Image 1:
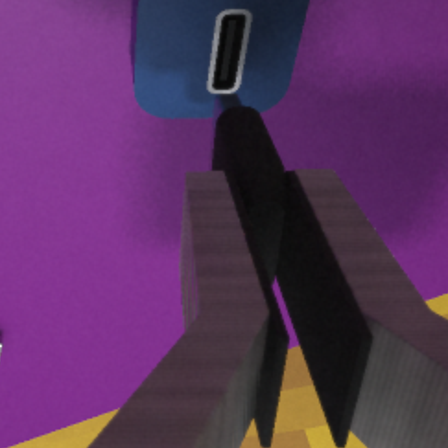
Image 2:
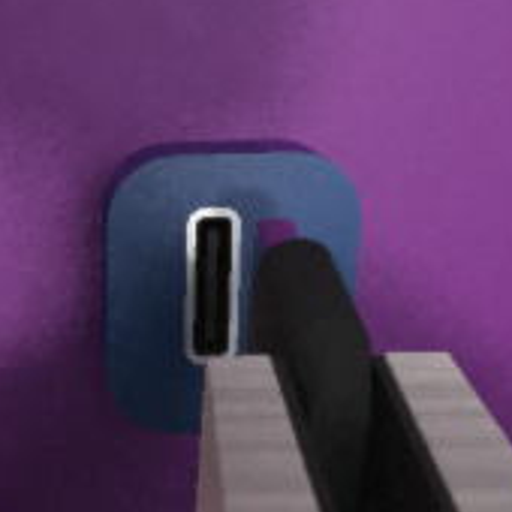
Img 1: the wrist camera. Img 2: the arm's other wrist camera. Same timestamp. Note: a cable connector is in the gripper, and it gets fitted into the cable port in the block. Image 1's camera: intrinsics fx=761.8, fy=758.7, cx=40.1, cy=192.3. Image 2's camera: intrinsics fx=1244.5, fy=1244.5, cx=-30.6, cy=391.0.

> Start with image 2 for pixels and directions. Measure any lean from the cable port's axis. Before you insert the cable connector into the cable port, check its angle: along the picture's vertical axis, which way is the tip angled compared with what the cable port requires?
Up
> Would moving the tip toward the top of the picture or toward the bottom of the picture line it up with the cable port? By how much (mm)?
4 mm down
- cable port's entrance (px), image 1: [228, 53]
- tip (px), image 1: [222, 137]
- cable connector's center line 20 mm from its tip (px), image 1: [244, 200]
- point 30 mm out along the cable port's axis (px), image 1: [256, 167]
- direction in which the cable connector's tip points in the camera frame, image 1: [0.04, -0.54, 0.84]
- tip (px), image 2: [268, 291]
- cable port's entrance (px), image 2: [212, 287]
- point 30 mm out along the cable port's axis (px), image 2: [253, 358]
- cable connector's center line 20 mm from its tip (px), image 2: [304, 394]
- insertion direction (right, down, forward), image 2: [0.05, -0.31, 0.95]
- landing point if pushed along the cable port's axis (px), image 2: [240, 255]
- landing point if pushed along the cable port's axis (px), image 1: [208, 70]
